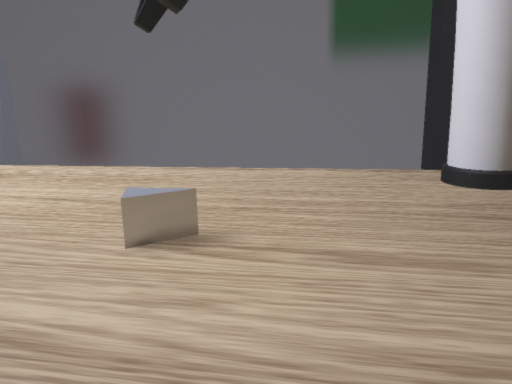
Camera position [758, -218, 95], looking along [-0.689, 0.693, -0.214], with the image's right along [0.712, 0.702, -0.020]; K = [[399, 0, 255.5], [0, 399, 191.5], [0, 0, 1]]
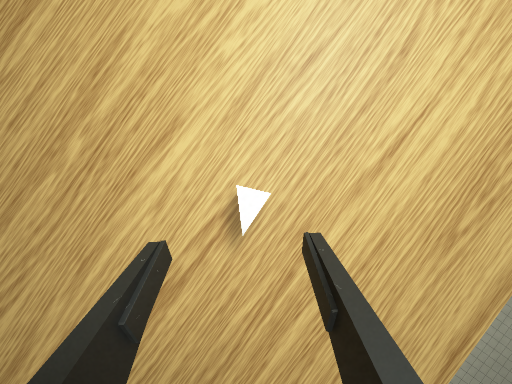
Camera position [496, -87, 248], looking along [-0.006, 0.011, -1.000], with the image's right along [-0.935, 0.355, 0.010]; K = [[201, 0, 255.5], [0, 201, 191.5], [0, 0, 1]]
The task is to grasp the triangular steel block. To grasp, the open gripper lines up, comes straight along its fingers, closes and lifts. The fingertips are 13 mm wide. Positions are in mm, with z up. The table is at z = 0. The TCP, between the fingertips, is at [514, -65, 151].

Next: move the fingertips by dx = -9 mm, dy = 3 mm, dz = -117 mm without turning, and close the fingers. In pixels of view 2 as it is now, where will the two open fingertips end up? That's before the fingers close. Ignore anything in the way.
[224, 216] and [284, 213]

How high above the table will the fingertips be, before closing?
34 mm

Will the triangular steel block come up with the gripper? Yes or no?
No
